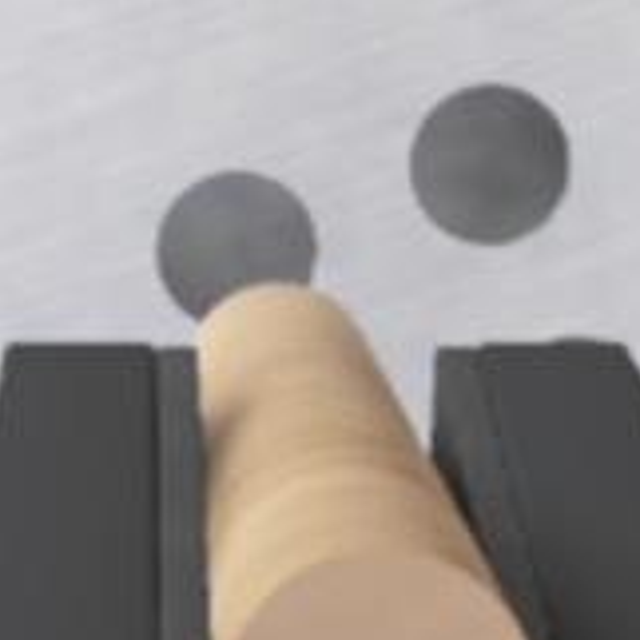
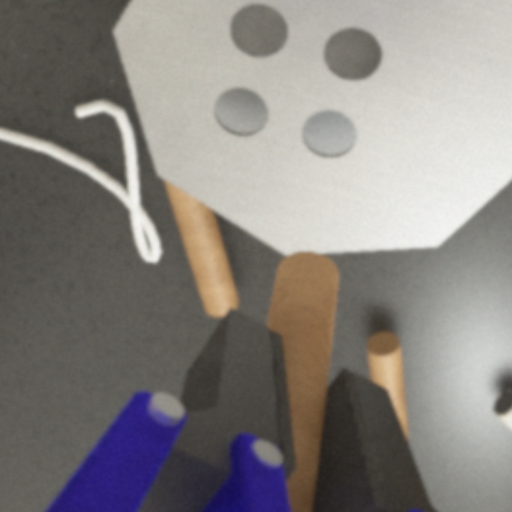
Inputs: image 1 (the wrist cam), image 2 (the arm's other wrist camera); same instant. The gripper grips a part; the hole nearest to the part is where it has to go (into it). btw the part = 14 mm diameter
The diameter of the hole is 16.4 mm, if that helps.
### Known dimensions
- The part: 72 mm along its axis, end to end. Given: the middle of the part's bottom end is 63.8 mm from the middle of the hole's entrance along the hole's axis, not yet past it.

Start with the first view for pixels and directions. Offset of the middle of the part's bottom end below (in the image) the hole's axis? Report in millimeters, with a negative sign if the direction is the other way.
0

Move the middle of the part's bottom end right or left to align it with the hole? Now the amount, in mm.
Left, 1 mm

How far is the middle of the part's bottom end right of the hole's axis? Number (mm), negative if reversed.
1
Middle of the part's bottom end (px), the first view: (280,377)
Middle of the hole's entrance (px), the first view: (237,251)
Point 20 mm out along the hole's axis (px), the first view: (246,283)
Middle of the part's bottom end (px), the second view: (307,274)
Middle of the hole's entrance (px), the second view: (329,134)
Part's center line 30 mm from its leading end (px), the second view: (292,373)
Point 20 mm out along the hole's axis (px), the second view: (324,171)
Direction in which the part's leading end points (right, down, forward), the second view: [0.17, -0.62, 0.77]
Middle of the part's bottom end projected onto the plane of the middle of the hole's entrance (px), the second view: (327,134)
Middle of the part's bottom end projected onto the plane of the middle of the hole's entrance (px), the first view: (242,250)

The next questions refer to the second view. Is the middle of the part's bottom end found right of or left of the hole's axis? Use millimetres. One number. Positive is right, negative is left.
-1

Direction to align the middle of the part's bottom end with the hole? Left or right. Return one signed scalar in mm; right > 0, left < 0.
1
